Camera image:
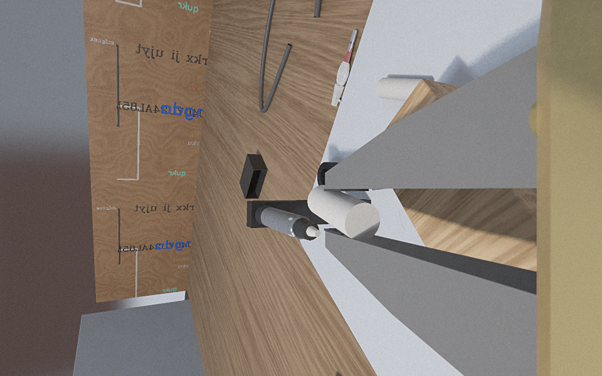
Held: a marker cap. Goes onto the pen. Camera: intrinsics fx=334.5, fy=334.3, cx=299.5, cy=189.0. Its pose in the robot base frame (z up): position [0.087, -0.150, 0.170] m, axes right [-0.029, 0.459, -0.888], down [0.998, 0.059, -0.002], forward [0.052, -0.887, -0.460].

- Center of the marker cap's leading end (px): [321, 200]
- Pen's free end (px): [317, 233]
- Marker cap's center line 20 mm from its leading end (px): [339, 209]
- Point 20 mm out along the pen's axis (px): [341, 241]
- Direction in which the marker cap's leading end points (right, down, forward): [-0.31, -0.17, 0.94]
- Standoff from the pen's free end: 2 mm

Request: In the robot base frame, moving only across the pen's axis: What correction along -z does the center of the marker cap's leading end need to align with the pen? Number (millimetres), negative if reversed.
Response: 0

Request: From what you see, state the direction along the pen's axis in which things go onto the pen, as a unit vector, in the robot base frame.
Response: [0.00, -1.00, 0.00]

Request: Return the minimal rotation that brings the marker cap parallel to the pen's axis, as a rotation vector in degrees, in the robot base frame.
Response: [-9, 0, 6]

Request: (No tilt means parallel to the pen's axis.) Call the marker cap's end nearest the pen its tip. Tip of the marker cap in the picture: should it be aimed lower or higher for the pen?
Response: lower

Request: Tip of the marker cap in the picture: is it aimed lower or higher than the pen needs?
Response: higher

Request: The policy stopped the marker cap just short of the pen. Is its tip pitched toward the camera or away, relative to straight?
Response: Its tip is pitched away from the camera.

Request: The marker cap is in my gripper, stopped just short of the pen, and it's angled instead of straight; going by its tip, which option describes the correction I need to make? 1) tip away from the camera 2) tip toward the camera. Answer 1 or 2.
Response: 2

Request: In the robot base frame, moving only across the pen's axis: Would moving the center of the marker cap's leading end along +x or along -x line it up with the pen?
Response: +x

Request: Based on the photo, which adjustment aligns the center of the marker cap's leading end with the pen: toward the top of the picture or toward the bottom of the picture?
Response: Down

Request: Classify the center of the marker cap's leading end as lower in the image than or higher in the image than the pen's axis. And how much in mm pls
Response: 16 mm higher
